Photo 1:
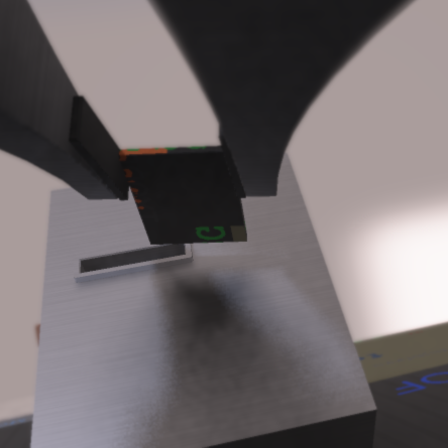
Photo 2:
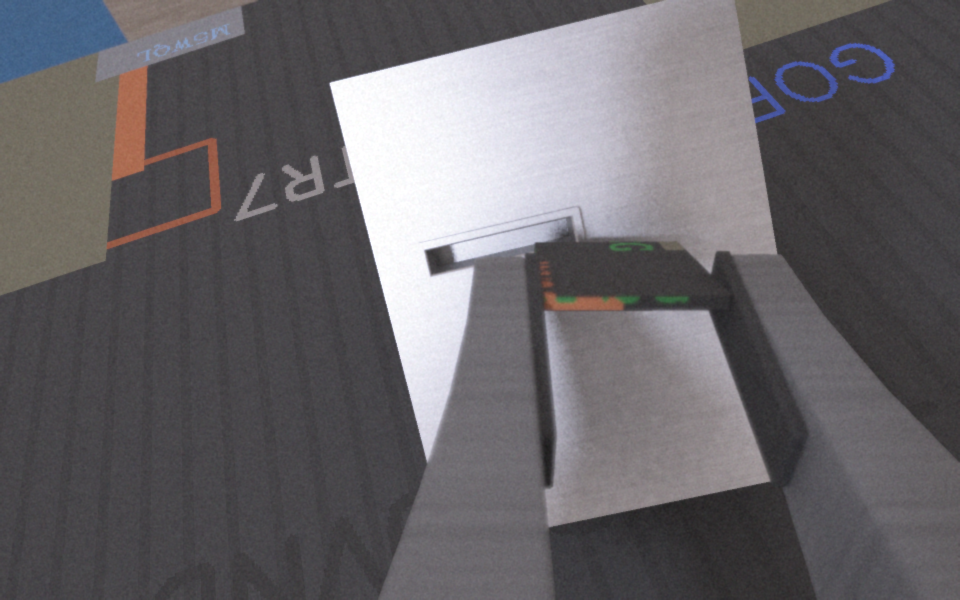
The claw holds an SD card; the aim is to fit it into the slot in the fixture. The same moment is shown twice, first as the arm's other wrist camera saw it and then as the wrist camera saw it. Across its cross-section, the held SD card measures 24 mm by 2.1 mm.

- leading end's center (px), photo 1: (199, 240)
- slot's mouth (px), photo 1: (132, 256)
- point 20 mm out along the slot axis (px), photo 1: (115, 198)
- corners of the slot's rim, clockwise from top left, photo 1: (80, 259), (183, 241), (185, 253), (79, 272)
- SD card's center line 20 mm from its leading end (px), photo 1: (185, 187)
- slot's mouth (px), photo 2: (500, 246)
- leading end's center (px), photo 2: (605, 247)
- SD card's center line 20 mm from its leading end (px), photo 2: (622, 278)
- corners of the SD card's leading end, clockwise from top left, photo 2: (534, 242), (677, 240), (676, 253), (534, 254)
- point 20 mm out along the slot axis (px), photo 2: (502, 259)
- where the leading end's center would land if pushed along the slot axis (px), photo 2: (600, 244)
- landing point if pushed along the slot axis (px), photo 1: (201, 254)
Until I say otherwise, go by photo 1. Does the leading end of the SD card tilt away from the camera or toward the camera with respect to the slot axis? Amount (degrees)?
7° away
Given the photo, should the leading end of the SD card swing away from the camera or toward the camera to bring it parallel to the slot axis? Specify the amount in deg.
7° toward
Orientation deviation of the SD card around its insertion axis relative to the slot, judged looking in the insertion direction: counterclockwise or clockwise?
clockwise
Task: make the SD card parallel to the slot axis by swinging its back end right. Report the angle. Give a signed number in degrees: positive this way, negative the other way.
+3
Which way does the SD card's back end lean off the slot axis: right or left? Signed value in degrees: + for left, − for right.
+3
